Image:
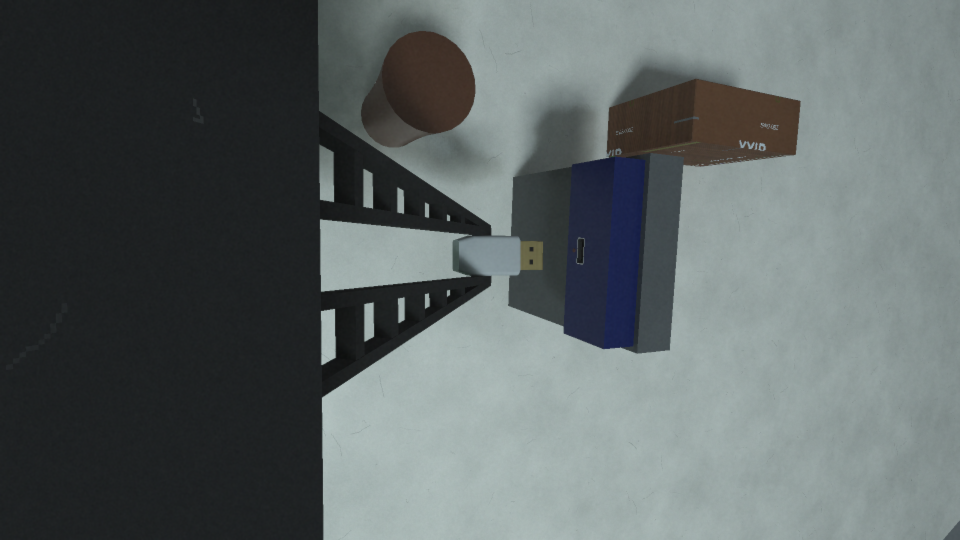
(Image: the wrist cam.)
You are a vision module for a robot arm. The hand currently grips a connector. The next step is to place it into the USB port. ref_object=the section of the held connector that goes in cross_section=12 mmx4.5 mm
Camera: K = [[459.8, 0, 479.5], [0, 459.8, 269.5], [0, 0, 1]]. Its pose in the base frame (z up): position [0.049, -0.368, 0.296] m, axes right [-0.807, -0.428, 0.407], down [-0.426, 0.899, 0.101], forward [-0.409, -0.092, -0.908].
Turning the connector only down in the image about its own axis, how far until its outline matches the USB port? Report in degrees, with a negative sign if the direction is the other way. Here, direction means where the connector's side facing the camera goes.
4
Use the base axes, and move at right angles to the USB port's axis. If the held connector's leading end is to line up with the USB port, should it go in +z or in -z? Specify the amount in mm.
21.3 mm -z
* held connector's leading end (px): [540, 255]
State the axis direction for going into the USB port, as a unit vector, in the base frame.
[-0.90, -0.44, 0.00]
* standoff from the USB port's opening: 36.2 mm
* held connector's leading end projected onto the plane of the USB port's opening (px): [608, 255]
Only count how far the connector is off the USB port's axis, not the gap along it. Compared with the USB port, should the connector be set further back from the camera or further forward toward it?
Further back
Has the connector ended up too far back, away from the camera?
No
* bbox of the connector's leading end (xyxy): [537, 241, 543, 269]
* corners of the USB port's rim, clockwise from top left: [578, 238], [584, 238], [582, 263], [577, 262]
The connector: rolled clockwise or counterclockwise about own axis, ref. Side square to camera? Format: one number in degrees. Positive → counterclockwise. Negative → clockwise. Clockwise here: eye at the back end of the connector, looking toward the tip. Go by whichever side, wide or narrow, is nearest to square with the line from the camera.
0
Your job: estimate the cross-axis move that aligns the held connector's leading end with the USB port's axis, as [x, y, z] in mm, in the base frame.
[0.4, -0.8, -21.3]
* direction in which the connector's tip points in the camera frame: [0.92, -0.01, 0.39]
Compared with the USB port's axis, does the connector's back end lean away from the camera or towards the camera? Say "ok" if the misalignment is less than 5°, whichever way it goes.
ok
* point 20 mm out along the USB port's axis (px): [546, 250]
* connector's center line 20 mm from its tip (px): [497, 255]
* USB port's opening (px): [580, 251]
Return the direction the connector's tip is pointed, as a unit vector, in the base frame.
[-0.90, -0.44, 0.02]
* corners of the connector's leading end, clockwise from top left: [537, 241], [543, 241], [543, 269], [537, 269]
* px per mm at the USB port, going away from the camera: 1.2
